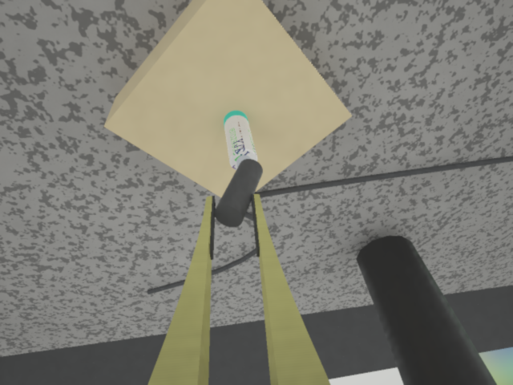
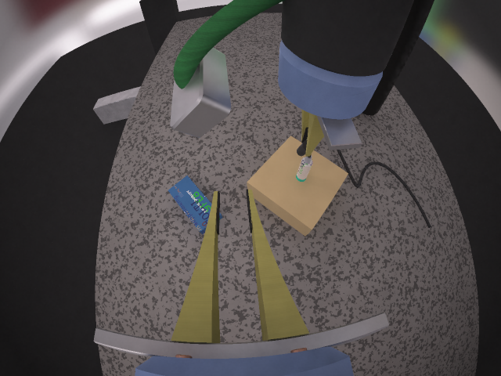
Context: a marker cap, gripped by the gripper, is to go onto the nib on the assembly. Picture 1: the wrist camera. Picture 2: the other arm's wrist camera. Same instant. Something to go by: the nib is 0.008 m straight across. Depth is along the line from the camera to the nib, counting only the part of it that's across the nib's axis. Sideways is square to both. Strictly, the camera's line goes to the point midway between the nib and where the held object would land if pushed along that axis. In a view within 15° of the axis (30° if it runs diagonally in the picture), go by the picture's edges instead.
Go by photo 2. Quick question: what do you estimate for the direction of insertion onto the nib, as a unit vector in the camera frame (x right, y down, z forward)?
[0.02, 0.44, 0.90]
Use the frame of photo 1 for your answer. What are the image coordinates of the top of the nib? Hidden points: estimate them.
(248, 183)
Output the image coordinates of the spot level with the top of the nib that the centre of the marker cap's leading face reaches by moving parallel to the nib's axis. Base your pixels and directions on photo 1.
(249, 163)
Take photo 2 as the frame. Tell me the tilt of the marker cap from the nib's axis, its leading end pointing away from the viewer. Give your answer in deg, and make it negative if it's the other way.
22
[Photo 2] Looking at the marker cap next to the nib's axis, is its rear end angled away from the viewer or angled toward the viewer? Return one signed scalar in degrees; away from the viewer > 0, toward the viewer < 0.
-22
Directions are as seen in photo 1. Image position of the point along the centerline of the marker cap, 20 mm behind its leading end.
(237, 197)
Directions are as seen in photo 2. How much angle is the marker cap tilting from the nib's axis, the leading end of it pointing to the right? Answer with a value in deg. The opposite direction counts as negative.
-9
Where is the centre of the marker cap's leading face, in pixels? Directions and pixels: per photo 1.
(251, 168)
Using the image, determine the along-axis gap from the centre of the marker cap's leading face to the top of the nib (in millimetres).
4
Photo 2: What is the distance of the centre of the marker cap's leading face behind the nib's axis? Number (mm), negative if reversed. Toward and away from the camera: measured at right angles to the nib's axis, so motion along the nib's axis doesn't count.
-6
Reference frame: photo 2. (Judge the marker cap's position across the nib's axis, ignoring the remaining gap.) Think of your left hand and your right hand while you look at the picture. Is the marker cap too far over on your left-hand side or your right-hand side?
It's too far over on the left-hand side.
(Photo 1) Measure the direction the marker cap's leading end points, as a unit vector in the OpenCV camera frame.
[0.25, -0.62, 0.74]
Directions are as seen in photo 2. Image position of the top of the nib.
(310, 153)
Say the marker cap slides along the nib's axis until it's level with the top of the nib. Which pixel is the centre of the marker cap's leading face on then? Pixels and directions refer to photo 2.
(300, 153)
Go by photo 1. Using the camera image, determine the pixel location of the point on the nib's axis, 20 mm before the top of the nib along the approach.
(254, 213)
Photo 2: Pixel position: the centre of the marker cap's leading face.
(301, 151)
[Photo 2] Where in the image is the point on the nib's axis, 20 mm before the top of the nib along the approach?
(314, 142)
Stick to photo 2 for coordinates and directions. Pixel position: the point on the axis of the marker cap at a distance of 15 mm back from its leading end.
(304, 148)
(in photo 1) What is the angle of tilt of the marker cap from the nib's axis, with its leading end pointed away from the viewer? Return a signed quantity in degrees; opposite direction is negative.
7
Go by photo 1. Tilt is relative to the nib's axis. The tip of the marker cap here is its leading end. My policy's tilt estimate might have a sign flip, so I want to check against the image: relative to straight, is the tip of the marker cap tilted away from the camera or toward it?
The tip is tilted away from the camera.
